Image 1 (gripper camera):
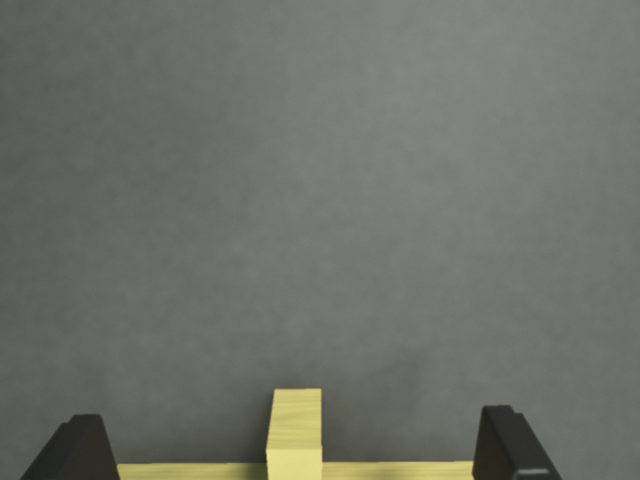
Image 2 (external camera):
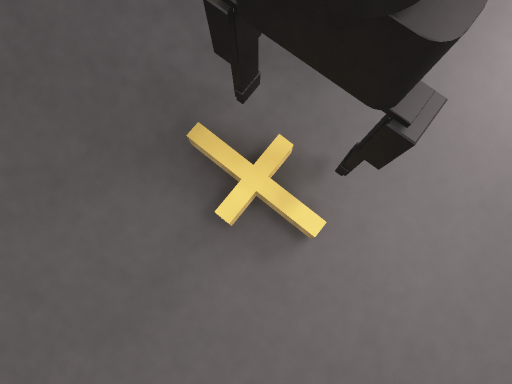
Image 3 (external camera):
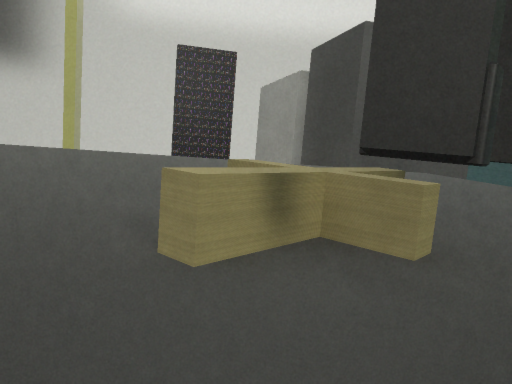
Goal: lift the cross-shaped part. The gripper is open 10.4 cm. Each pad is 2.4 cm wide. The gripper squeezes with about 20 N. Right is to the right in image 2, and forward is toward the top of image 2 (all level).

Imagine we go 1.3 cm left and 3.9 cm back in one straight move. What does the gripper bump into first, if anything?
Nothing
